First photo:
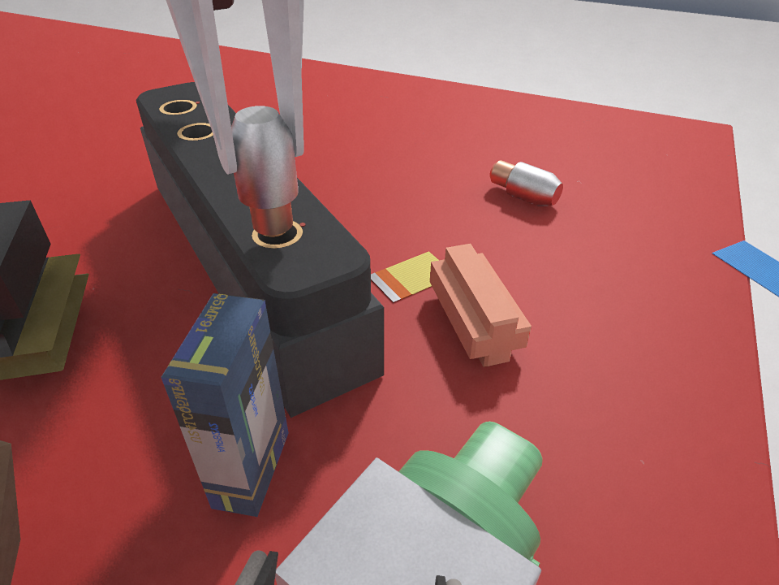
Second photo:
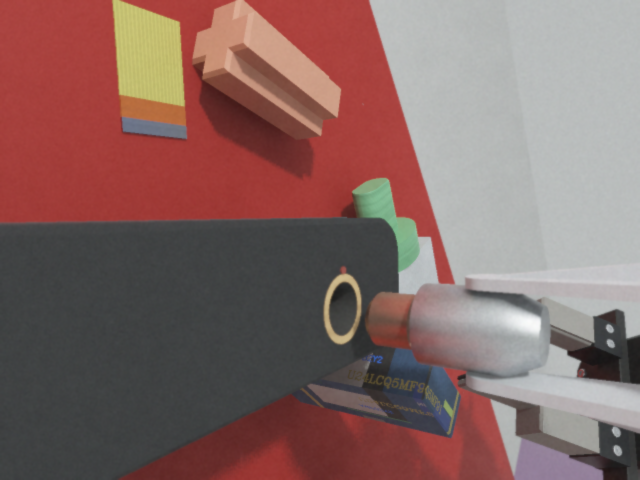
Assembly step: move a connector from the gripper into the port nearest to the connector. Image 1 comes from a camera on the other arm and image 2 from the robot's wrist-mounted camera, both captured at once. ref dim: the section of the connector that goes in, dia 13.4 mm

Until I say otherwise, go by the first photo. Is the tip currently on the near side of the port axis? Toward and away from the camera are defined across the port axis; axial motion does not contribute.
yes

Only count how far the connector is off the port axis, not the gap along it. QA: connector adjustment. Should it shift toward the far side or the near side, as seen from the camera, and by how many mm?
Far side, 6 mm

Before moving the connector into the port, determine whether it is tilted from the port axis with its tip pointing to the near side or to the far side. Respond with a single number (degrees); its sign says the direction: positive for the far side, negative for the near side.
0
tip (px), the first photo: (273, 228)
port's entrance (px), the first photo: (277, 233)
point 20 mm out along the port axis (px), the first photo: (270, 183)
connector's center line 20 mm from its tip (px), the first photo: (265, 175)
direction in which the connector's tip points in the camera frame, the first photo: [-0.01, 0.75, 0.66]
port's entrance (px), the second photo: (343, 308)
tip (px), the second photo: (374, 317)
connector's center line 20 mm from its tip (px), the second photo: (450, 325)
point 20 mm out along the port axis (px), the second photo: (417, 315)
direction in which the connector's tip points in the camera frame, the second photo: [-0.82, 0.00, 0.57]
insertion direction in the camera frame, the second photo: [-0.82, 0.00, 0.57]
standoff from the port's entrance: 6 mm
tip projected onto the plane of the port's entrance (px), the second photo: (354, 315)
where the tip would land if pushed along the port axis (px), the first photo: (275, 242)
